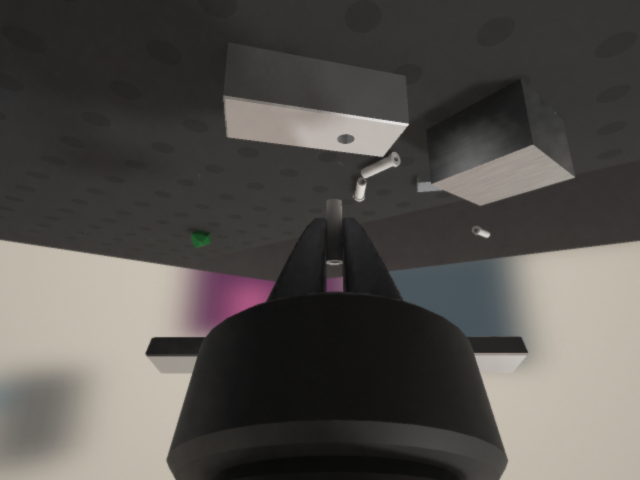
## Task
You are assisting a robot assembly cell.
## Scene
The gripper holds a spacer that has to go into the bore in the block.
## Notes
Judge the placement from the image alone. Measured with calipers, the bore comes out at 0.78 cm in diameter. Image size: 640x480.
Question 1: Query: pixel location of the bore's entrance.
x=345, y=139
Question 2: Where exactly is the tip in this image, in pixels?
x=334, y=201
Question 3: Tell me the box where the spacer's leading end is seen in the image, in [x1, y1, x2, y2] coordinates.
[326, 198, 341, 204]
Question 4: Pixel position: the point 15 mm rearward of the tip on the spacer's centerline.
x=334, y=235
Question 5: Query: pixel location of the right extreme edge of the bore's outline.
x=354, y=138
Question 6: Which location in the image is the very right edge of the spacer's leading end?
x=341, y=201
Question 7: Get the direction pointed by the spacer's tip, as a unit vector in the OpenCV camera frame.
[0.00, -0.96, 0.27]
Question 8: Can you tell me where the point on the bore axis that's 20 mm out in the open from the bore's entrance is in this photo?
x=346, y=180
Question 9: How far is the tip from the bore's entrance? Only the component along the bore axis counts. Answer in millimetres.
28 mm
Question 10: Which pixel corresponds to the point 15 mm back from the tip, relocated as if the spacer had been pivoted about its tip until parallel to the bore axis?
x=334, y=235
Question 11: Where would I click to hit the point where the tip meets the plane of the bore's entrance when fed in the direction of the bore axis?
x=333, y=143
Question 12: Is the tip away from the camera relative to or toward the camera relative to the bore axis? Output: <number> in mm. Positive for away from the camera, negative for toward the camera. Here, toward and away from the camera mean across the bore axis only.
3
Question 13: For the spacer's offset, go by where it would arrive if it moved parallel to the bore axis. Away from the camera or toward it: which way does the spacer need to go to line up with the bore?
toward
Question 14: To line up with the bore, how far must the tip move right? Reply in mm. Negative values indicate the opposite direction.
5
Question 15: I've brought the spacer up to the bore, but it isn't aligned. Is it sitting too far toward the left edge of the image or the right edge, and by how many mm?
The left edge, 5 mm
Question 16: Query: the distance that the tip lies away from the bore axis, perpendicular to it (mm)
6 mm
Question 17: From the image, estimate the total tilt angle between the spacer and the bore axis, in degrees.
0 degrees
